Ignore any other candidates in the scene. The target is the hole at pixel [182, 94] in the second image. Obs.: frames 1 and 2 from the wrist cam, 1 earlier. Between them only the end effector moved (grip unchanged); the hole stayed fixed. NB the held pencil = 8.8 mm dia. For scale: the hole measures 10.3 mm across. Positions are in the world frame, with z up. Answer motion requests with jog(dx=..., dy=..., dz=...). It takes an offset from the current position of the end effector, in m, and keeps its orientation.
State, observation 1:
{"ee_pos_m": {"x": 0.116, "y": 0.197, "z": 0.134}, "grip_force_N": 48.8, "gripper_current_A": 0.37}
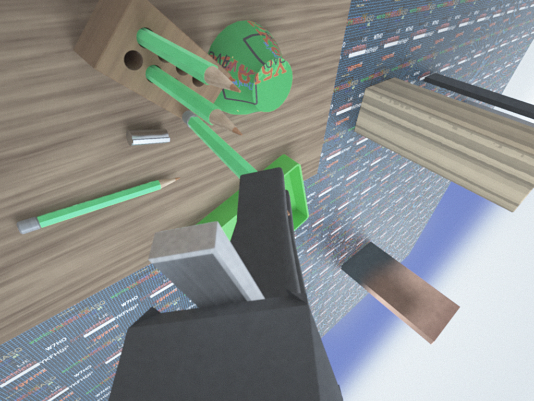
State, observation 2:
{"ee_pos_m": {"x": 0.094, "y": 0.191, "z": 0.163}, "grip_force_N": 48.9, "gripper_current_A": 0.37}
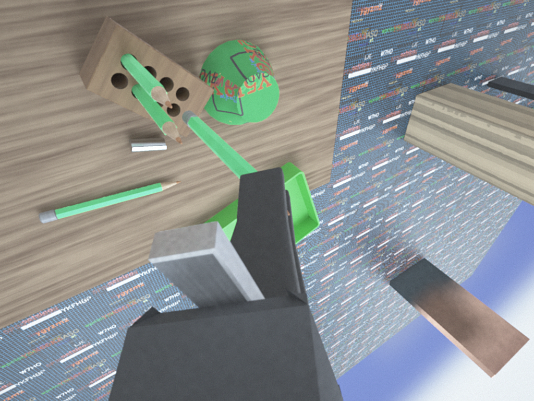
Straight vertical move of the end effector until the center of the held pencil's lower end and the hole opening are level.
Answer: jog(dx=0.000, dy=0.000, dz=-0.031)
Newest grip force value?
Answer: 48.9 N
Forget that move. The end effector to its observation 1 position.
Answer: jog(dx=0.022, dy=0.006, dz=-0.029)
